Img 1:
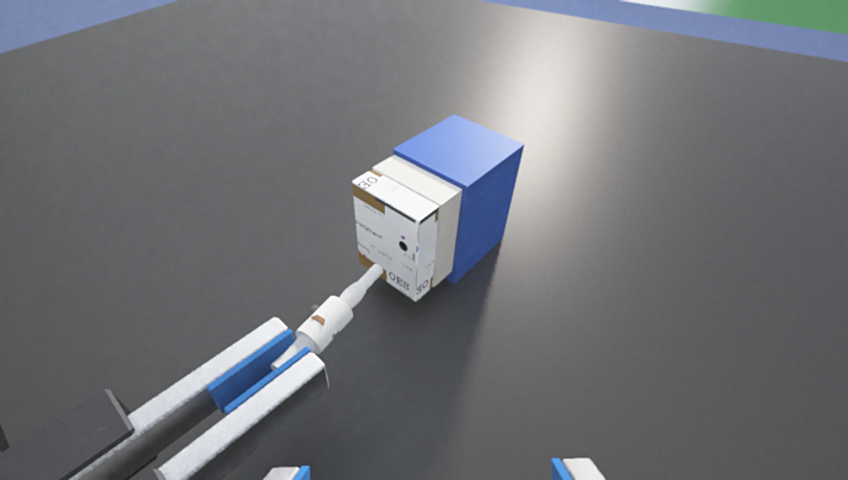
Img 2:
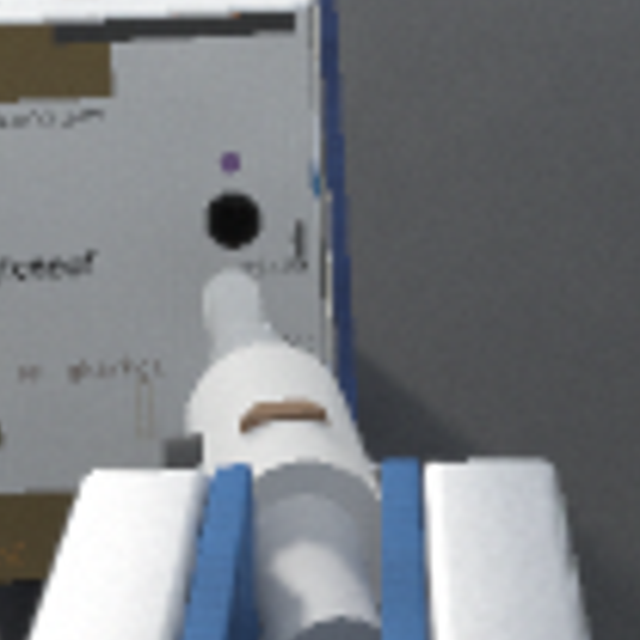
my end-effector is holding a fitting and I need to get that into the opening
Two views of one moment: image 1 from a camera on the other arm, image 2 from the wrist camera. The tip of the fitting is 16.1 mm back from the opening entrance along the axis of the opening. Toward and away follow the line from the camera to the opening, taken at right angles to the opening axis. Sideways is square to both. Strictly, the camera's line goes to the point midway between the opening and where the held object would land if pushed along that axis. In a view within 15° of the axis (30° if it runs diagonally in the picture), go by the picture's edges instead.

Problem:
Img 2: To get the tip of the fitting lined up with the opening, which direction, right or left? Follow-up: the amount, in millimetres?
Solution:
0.5 mm left
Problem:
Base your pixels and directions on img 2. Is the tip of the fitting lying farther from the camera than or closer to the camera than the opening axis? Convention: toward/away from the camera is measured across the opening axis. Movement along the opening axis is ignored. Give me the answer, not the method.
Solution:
Farther
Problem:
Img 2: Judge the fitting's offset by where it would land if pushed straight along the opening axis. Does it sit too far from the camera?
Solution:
Yes.
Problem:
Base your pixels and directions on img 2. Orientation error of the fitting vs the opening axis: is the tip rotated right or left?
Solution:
Left
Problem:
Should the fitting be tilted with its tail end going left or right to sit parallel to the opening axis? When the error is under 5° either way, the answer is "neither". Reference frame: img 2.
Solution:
Left
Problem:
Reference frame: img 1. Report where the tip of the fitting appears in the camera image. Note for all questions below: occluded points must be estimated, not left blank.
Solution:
[378, 268]
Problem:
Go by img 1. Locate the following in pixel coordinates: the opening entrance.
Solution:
[403, 246]
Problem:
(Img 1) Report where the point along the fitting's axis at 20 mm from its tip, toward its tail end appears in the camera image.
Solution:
[348, 299]
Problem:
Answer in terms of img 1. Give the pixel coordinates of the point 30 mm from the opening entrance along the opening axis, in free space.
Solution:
[353, 284]
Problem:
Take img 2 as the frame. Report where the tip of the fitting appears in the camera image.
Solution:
[230, 299]
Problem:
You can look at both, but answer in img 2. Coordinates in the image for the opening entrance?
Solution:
[233, 220]
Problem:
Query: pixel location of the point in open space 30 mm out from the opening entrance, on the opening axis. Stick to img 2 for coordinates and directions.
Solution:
[219, 345]
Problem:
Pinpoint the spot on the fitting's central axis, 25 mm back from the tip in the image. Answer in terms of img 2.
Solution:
[266, 427]
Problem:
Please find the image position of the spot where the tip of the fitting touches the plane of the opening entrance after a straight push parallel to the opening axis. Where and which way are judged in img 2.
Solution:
[237, 236]
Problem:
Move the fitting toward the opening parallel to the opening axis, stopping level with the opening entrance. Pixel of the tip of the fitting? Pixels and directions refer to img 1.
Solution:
[403, 248]
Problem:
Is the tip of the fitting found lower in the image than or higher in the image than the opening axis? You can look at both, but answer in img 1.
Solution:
Lower
